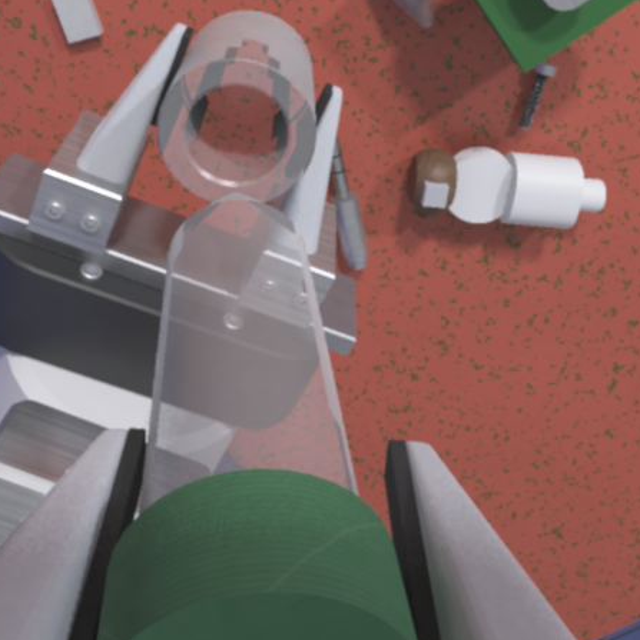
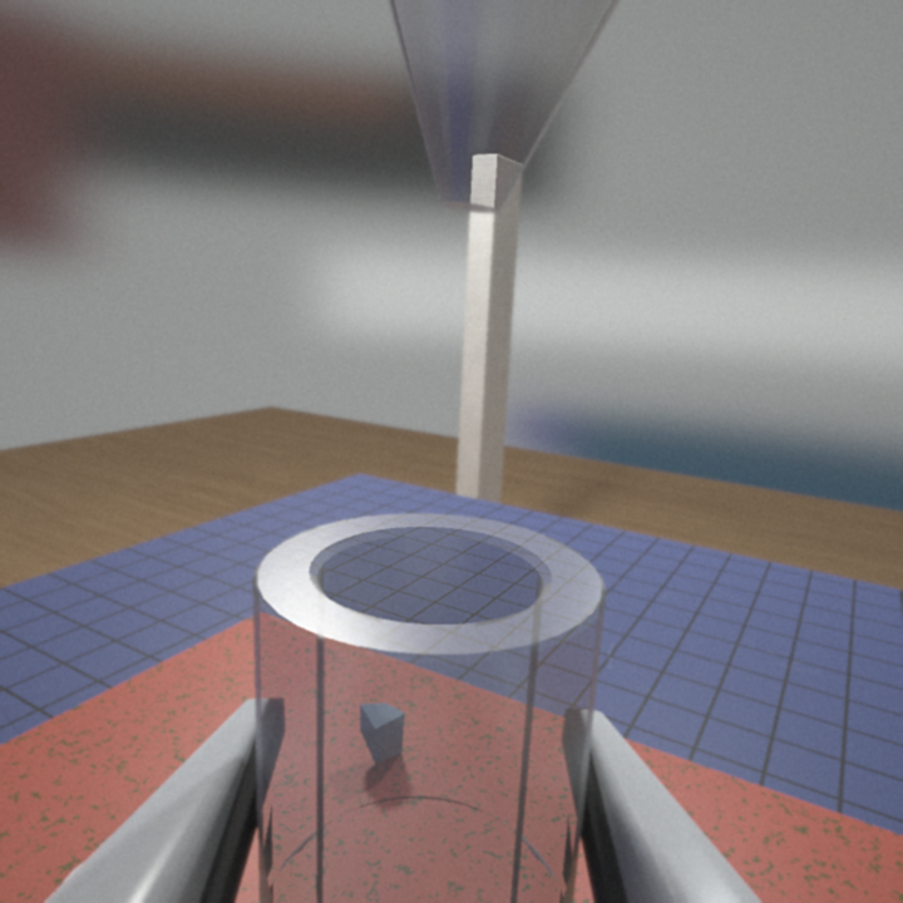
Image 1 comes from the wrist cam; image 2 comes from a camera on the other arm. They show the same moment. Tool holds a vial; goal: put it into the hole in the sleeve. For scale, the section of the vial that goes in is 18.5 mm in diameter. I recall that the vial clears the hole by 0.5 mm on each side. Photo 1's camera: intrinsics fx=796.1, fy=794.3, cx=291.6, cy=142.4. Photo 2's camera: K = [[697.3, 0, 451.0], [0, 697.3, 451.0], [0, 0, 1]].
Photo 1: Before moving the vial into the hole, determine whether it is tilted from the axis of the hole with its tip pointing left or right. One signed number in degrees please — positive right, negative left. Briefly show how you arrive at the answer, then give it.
Tip at x=235, y=206
50 mm back along its center line: x=246, y=441
If it were straight, that would be at x=196, y=441
The difference has a component of 49.2 px right
At about 10.63 px/mm, that's 49.2 / 10.63 = 4.6 mm
Its rear end leans asin(4.6 / 50) = 5° that way, so its tip points left
Answer: -5

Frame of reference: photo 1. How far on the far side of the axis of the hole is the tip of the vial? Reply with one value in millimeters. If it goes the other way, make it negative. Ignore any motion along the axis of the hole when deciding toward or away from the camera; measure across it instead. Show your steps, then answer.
Photo 1: tip at x=235, y=206, hole at x=236, y=136
Photo 2: tip at x=470, y=207, hole at x=431, y=567
Let g be the gap along the axis, d the offset away from photo 1's camera, and s the offset to the right in photo 1
s ≈ 1.9 mm
In photo 1 it looks 10.6 mm out along the axis: 0.37 g + 0.93 d - 0.02 s = 10.6
In photo 2 it looks 27.9 mm out along the axis: 0.92 g - 0.38 d + 0.08 s = 27.9
Solving: g = 30.0 mm, d = -0.5 mm
Answer: -0.5

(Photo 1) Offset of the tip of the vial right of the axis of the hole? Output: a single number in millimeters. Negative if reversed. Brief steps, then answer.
Tip at x=235, y=206, hole at x=236, y=136
Gap along the axis ≈ 30.0 mm
Pushed straight in, it lands at x=246, y=135
Its miss has a component of 10.3 px right
Scale that way ≈ 5.35 px/mm
Offset = 10.3 / 5.35 = 1.9 mm
Answer: 1.9
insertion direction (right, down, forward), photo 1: [0.01, -0.37, 0.93]
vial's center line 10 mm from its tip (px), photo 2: x=488, y=70
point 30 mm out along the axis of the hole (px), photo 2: x=447, y=205
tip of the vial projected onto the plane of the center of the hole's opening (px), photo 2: x=451, y=564

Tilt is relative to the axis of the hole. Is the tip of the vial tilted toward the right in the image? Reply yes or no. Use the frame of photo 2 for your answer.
no

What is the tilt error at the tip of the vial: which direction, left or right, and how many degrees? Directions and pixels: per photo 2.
Left, 5°

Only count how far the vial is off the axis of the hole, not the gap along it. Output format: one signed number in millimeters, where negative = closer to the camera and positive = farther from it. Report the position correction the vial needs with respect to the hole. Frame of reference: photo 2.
-0.8

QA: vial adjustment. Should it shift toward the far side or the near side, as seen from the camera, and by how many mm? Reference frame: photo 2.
Near side, 0.8 mm
